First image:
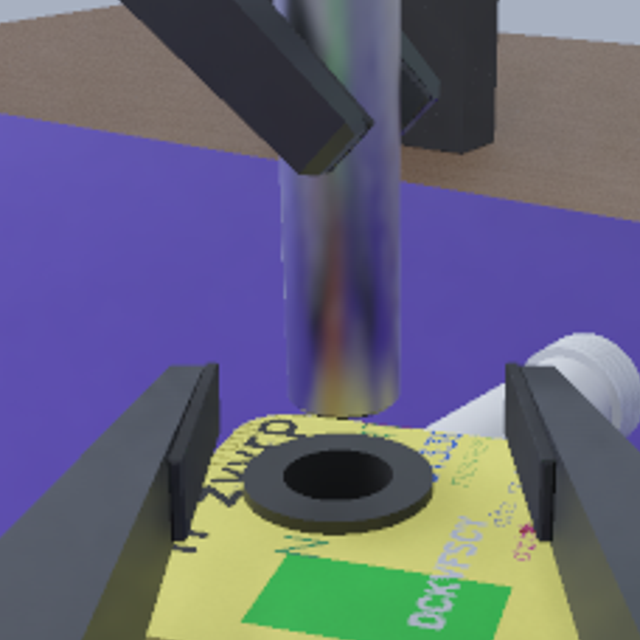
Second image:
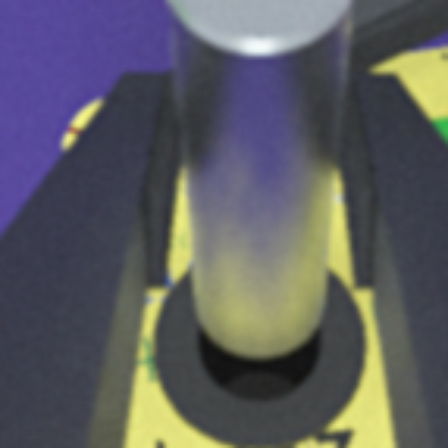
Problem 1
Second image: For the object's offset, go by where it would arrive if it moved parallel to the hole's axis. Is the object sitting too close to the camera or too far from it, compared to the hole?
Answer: Too far
